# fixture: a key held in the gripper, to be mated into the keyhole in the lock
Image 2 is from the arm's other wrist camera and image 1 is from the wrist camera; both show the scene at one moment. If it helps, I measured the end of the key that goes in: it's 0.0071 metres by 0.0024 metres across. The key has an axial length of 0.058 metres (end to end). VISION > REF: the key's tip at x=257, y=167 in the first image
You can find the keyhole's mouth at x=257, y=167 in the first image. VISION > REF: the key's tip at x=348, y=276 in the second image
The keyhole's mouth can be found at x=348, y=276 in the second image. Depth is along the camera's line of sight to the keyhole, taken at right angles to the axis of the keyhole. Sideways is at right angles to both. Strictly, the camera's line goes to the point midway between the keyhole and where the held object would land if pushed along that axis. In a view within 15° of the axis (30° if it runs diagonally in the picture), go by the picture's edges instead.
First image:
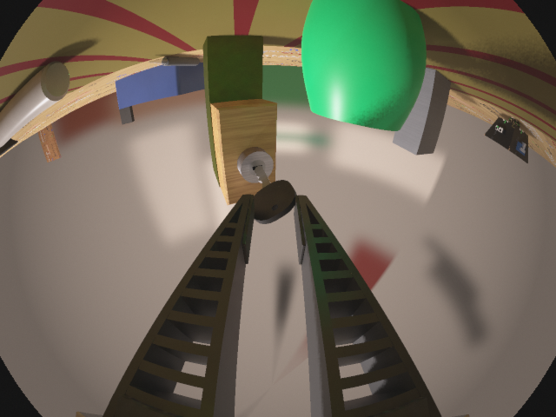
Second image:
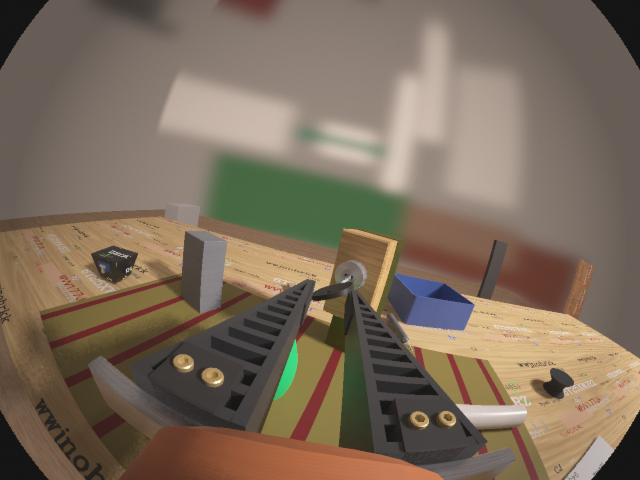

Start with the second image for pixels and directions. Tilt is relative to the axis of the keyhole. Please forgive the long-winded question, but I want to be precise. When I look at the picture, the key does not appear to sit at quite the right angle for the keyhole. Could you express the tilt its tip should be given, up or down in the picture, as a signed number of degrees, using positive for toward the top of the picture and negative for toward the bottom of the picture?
-6°

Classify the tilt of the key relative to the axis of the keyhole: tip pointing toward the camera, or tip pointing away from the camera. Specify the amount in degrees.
away, 6°

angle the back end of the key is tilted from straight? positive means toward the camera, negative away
+6°

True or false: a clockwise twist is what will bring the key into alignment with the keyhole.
True

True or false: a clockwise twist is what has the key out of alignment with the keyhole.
False

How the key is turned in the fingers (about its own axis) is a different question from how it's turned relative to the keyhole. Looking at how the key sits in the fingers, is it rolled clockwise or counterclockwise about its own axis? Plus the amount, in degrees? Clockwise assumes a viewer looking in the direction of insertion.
Can't tell exactly from this view: somewhere between 5° counterclockwise and 33° counterclockwise. A closer look or another angle would help.
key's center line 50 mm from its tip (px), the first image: x=275, y=206
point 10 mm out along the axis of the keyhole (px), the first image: x=262, y=173
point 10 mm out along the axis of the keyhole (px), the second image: x=344, y=278
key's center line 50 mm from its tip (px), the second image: x=329, y=293
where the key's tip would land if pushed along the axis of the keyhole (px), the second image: x=348, y=276
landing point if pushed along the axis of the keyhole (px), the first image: x=257, y=167
